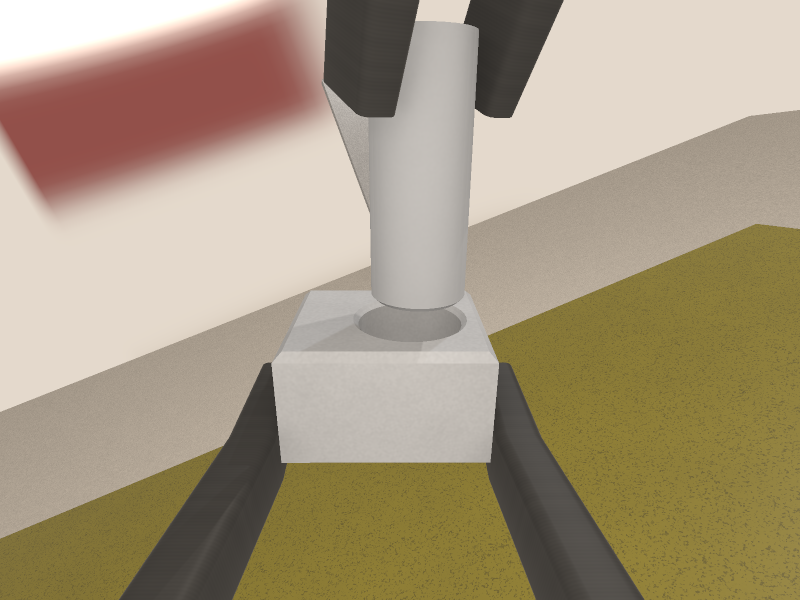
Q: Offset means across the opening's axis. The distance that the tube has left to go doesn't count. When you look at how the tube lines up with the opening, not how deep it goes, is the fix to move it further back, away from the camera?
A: Yes
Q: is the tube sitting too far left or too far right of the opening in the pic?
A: too far right
